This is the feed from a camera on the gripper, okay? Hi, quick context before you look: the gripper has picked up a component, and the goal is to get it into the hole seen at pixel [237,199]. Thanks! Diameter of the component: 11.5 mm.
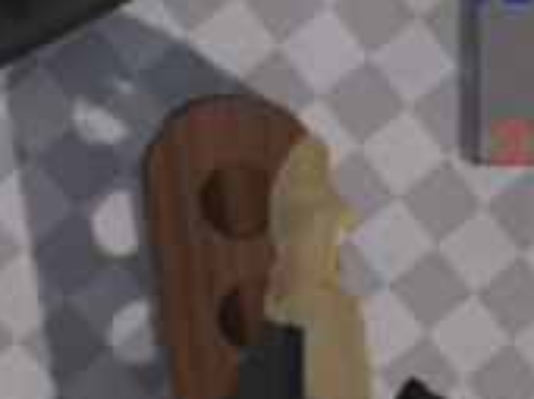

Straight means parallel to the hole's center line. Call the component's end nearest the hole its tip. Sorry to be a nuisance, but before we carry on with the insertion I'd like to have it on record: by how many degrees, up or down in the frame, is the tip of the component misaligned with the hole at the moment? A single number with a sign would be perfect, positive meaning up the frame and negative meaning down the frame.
+19°

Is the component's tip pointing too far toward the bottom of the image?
No

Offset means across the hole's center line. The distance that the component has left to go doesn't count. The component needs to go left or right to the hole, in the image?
Left

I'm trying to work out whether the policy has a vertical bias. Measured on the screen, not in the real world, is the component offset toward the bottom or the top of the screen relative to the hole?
Top

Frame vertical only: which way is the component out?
Toward the top

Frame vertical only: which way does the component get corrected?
Toward the bottom

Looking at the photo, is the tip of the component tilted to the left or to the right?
To the right.

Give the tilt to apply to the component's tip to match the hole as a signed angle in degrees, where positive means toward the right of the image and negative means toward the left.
-6°
